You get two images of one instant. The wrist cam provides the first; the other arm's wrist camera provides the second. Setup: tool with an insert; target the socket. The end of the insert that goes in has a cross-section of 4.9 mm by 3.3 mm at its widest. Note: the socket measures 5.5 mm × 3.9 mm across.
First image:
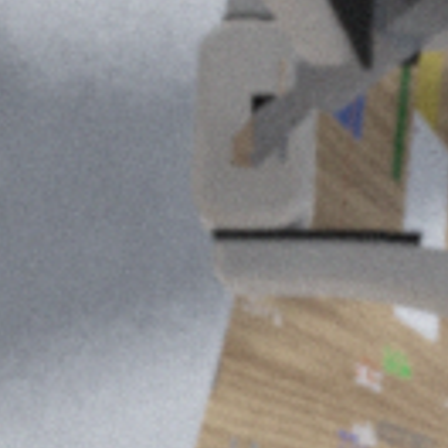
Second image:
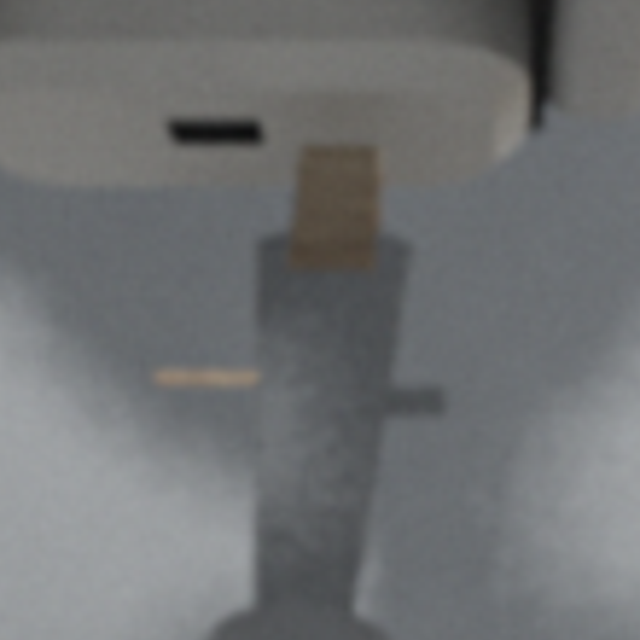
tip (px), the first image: (242, 152)
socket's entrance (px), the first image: (263, 110)
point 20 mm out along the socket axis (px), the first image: (256, 62)
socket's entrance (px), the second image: (215, 131)
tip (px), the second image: (341, 163)
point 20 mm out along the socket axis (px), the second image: (201, 464)
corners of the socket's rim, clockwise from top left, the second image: (163, 118), (259, 118), (265, 144), (173, 144)
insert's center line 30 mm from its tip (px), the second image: (305, 591)
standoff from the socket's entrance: 1 mm
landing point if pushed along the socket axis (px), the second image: (342, 151)
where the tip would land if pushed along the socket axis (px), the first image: (242, 153)
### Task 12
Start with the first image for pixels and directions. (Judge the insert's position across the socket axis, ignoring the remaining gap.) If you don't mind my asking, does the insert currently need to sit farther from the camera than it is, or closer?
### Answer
farther
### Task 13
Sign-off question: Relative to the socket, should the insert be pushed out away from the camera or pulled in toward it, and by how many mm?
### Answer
Out away from the camera, 6 mm
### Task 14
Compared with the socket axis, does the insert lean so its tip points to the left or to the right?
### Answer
left
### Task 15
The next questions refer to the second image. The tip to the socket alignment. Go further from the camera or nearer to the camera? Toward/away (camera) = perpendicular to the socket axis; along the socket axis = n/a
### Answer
nearer
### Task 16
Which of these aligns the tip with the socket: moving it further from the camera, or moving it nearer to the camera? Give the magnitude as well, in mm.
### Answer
nearer, 2 mm
